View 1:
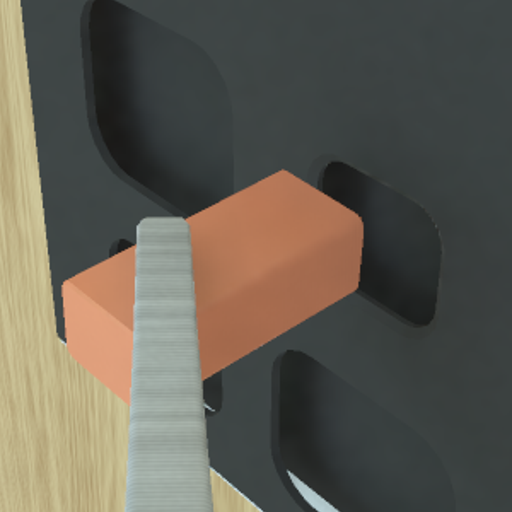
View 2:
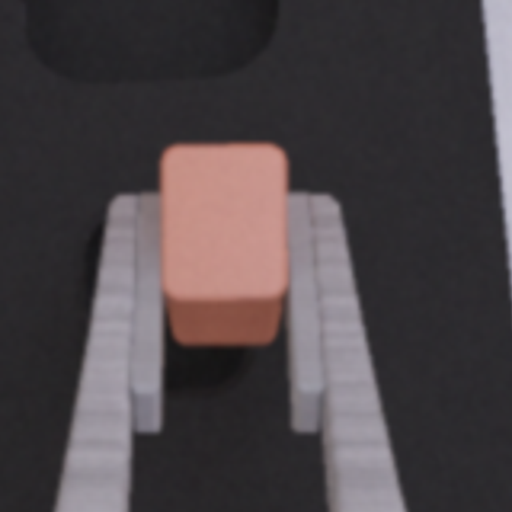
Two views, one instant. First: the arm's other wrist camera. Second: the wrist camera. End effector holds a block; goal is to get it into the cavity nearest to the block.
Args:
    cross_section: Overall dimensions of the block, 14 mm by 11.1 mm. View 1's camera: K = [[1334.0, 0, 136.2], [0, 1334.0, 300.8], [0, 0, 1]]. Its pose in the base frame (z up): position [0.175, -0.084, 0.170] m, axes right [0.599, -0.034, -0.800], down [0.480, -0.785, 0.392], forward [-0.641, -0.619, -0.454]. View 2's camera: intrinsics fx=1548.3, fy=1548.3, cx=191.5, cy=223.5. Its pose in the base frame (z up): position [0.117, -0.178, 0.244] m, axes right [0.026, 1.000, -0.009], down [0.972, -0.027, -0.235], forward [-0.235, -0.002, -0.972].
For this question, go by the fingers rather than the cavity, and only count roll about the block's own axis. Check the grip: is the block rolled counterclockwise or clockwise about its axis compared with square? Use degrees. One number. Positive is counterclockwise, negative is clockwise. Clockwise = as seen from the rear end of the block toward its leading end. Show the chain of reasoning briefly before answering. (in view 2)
Across its leading end, its midline runs from (173, 281) to (275, 280)
Square in the fingers, that would run from (173, 281) to (275, 280)
So it's rolled about 0°
So: 0

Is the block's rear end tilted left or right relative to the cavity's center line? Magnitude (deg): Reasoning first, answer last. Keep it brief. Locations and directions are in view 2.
Leading end at (224, 280)
30 mm back along its center line: (224, 225)
If it were straight, that would be at (228, 214)
The difference has a component of 3.9 px left
At about 11.12 px/mm, that's 3.9 / 11.12 = 0.4 mm
Its rear end leans asin(0.4 / 30) = 1° that way, so its leading end points right
So: 1° left

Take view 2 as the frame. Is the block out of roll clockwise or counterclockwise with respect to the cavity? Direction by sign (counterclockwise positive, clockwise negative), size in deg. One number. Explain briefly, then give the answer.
Across its leading end, its midline runs from (173, 281) to (275, 280)
Matched to the cavity, that would run from (173, 283) to (275, 277)
So it's rolled about 3° clockwise
So: -3

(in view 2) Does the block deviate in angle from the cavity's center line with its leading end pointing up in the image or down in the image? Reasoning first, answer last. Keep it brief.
Leading end at (224, 280)
30 mm back along its center line: (224, 225)
If it were straight, that would be at (228, 214)
The difference has a component of 11.5 px down in the image
At about 10.81 px/mm, that's 11.5 / 10.81 = 1.1 mm
Its rear end leans asin(1.1 / 30) = 2° that way, so its leading end points up in the image
So: up
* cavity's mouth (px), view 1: (370, 246)
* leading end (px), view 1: (319, 229)
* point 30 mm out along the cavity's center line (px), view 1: (179, 345)
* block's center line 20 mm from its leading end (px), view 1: (189, 300)
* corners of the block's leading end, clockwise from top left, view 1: (279, 164), (367, 217), (359, 294), (276, 239)
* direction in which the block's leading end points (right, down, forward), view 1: [0.78, -0.42, 0.47]
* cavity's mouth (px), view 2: (164, 297)
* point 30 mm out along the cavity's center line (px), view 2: (156, 238)
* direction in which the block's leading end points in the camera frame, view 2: [0.02, 0.20, 0.98]
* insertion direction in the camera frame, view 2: [0.01, 0.23, 0.97]
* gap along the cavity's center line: 9.0 mm
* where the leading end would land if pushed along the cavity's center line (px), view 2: (223, 296)
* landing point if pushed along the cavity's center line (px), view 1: (374, 201)
